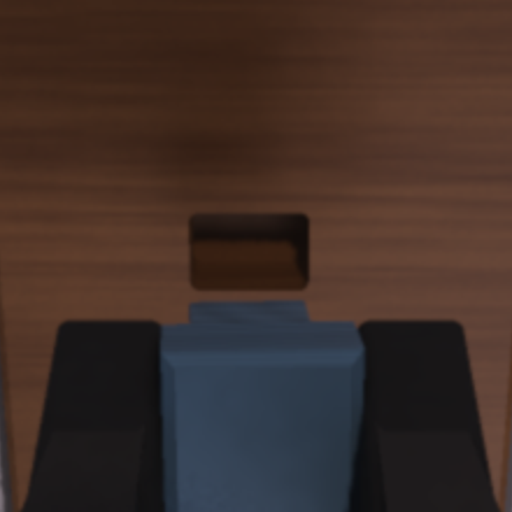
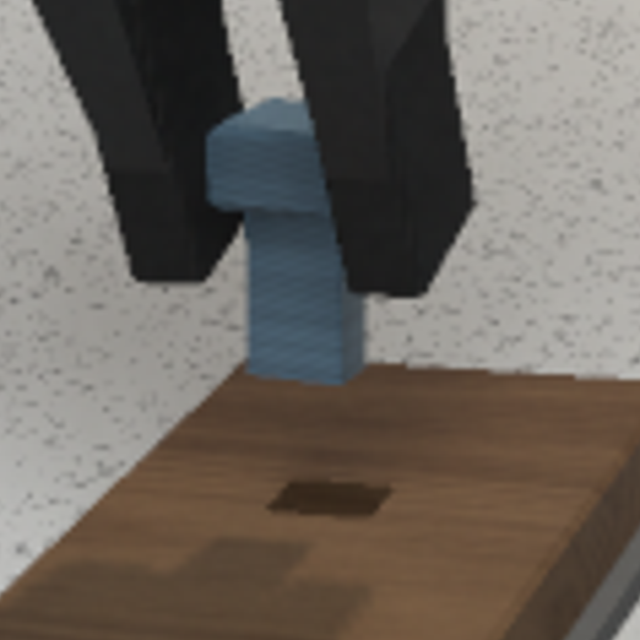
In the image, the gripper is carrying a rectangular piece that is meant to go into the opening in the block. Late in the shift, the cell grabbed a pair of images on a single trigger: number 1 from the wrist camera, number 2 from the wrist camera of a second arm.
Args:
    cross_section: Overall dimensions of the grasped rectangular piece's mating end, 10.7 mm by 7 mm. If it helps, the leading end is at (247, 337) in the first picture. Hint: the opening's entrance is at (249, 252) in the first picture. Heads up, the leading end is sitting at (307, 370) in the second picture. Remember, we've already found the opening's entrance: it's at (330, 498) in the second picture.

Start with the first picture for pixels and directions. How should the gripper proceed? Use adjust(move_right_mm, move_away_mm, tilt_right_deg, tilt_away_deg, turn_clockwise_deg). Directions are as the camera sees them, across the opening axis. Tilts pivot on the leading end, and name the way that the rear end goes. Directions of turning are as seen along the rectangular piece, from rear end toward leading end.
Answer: adjust(0.0, -2.4, -3, 6, 0)
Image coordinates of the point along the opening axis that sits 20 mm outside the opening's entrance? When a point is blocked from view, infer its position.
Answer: (247, 331)
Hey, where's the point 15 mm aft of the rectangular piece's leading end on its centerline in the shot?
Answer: (255, 394)
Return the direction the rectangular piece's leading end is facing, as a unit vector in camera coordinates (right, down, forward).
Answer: [-0.05, -0.33, 0.94]
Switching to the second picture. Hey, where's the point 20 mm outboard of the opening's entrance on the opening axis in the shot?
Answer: (312, 325)
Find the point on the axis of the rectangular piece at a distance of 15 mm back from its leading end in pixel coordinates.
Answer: (305, 231)
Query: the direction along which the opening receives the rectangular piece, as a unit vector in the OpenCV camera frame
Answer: [0.08, 0.89, 0.45]
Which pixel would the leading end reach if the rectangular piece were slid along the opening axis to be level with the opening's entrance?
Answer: (321, 507)
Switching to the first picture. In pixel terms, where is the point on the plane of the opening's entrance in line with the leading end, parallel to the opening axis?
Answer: (248, 274)
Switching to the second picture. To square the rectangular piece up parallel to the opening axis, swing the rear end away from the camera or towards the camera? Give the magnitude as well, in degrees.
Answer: 4° towards
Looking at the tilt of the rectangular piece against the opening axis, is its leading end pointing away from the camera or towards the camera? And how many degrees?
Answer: 4° towards
